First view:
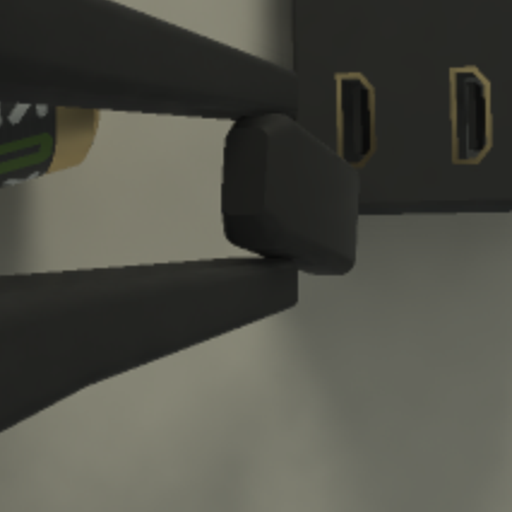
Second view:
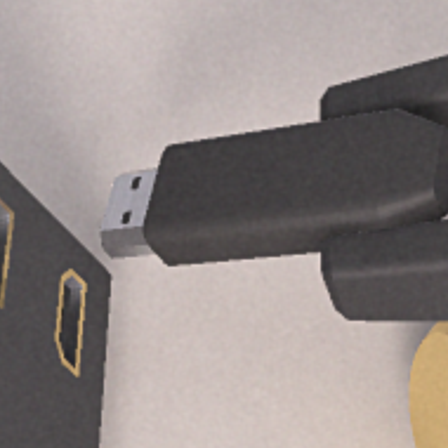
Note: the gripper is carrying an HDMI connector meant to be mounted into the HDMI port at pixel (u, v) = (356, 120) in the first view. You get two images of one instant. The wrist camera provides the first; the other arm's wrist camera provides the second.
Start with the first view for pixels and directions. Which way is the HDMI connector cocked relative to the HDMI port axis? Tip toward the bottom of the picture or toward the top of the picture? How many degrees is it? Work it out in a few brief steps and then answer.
Tip at (344, 227)
30 mm back along its center line: (289, 196)
If it were straight, that would be at (287, 234)
The difference has a component of 37.5 px toward the top of the picture
At about 7.08 px/mm, that's 37.5 / 7.08 = 5.3 mm
Its back end leans asin(5.3 / 30) = 10° that way, so its tip points toward the bottom of the picture
=> 10° down
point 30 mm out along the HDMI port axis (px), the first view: (302, 108)
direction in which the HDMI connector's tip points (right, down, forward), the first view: [0.27, 0.18, 0.95]
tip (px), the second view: (113, 212)
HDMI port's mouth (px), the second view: (70, 318)
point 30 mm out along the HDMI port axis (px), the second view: (266, 272)
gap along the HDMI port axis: 5.4 mm
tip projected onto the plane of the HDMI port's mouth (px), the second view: (82, 220)
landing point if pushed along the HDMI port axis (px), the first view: (353, 226)
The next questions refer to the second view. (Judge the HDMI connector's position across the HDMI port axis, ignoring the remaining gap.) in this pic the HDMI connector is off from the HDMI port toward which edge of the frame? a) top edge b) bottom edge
a
